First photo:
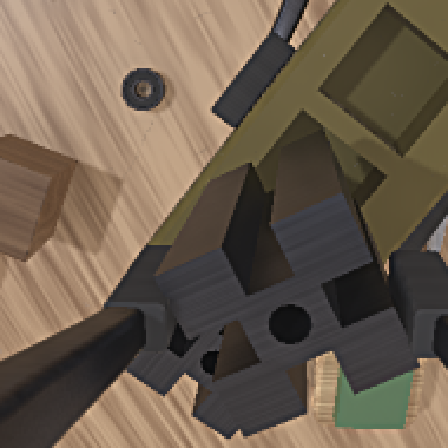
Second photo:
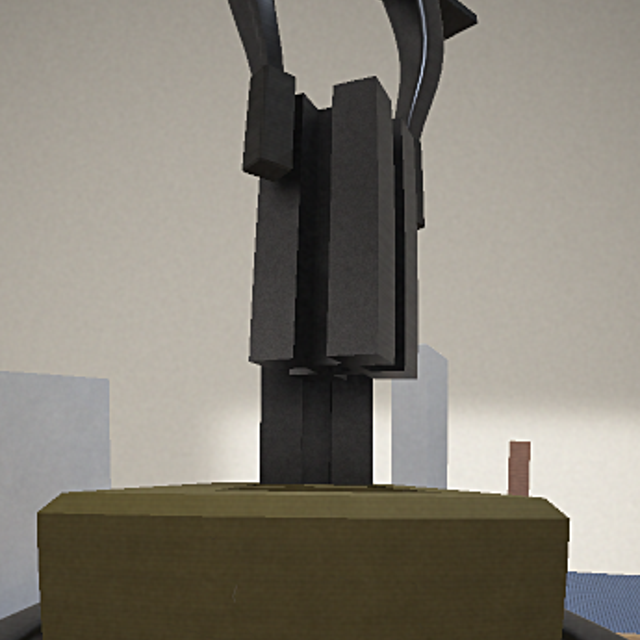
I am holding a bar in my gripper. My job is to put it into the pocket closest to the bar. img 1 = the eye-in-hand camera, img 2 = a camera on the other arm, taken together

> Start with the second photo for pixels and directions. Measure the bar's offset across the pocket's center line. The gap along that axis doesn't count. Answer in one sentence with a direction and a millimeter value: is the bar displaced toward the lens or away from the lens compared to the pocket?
It is displaced 3.2 mm away from the lens.
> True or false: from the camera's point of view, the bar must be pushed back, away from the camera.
False
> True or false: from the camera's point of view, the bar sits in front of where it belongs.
False
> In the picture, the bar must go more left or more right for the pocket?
More left
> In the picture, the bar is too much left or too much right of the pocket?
Too much right
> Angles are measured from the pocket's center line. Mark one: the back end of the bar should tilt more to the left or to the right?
left
